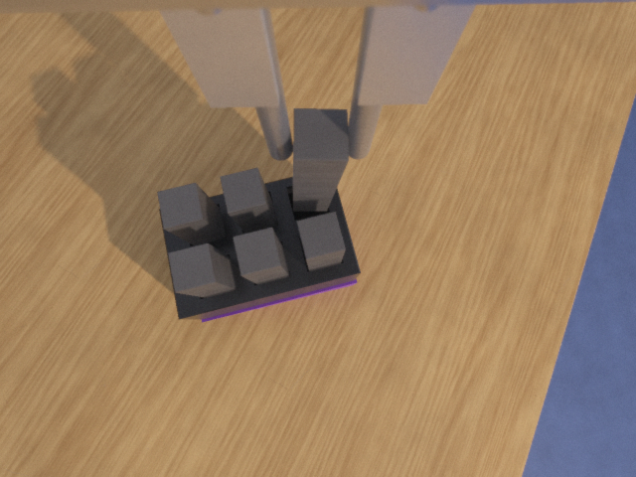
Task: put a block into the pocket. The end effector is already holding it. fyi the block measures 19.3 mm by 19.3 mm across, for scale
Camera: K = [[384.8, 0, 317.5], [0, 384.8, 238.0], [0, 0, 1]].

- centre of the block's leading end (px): (309, 194)
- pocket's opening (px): (307, 199)
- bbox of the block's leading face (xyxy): [292, 178, 326, 211]
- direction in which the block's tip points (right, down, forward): [-0.07, 0.14, 0.99]
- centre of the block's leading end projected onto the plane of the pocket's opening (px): (310, 199)
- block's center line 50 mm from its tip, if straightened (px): (306, 160)
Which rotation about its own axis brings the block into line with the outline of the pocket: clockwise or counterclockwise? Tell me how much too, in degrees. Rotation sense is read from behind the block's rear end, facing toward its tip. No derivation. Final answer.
counterclockwise, 13.5°
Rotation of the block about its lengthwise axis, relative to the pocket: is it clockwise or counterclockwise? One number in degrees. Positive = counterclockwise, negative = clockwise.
-13.5
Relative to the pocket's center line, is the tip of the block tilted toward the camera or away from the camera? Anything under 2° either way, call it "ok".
away
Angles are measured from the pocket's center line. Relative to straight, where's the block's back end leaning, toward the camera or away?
It's leaning toward the camera.
